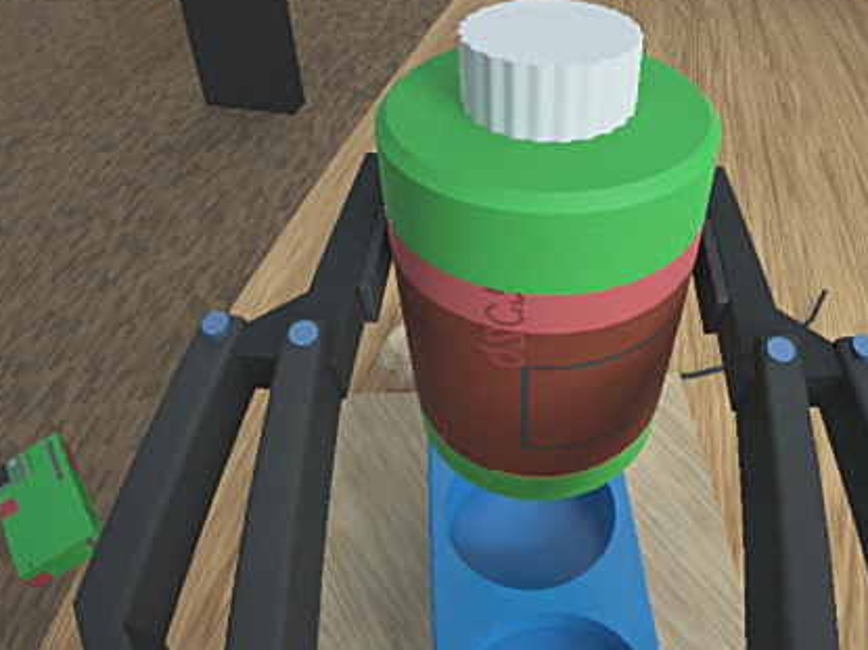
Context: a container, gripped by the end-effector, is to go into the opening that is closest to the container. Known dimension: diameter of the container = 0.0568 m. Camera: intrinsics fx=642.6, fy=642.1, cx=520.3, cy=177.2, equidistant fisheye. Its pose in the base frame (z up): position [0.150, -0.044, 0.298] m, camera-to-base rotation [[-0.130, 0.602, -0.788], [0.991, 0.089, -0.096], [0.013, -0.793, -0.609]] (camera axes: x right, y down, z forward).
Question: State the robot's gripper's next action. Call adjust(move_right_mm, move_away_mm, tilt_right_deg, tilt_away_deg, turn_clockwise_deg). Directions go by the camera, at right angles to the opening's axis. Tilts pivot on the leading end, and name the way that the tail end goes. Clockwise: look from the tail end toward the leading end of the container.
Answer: adjust(-0.2, 3.1, 1, -3, 0)

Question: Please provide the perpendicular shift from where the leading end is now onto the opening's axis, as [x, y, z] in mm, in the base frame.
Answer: [-3.1, -0.4, 0.0]

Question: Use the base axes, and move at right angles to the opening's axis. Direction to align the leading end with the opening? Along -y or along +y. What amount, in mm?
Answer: 0 mm

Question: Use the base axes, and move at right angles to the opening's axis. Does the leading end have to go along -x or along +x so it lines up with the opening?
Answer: -x
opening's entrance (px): [530, 510]
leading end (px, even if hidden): [537, 402]
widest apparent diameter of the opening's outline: 172 px
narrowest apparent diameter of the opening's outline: 151 px
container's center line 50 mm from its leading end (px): [543, 249]
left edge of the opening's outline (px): [444, 503]
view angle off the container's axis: 35 degrees
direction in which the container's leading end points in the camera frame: [0.00, 0.82, 0.57]
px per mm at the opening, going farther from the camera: 2.6
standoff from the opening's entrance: 77 mm
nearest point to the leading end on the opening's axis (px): [537, 391]
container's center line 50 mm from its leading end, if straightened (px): [546, 258]
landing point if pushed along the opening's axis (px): [530, 518]
